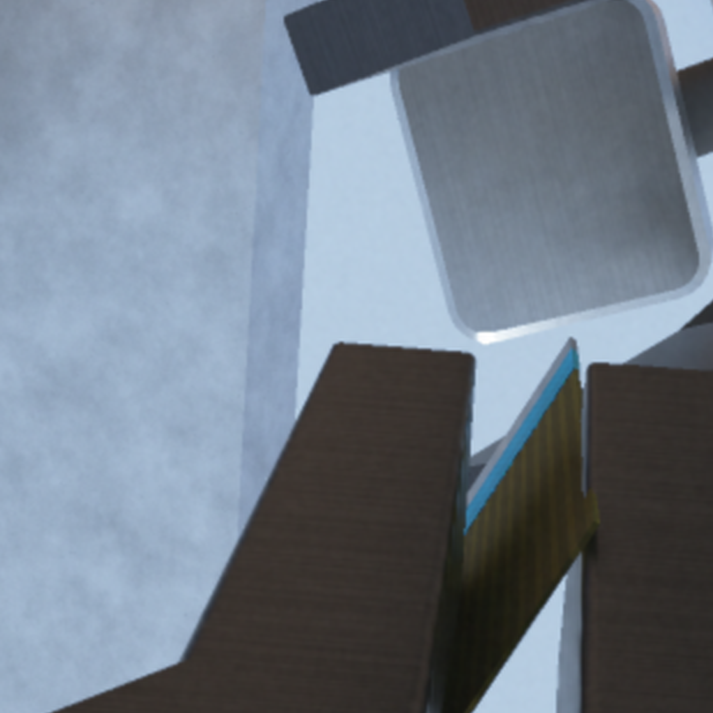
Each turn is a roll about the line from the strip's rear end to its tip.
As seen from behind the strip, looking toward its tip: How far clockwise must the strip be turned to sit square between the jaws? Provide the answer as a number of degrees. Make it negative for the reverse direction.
-28
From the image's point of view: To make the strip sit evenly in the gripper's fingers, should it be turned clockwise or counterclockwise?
Counterclockwise
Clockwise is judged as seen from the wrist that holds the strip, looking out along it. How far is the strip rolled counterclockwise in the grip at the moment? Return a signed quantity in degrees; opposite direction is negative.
-28
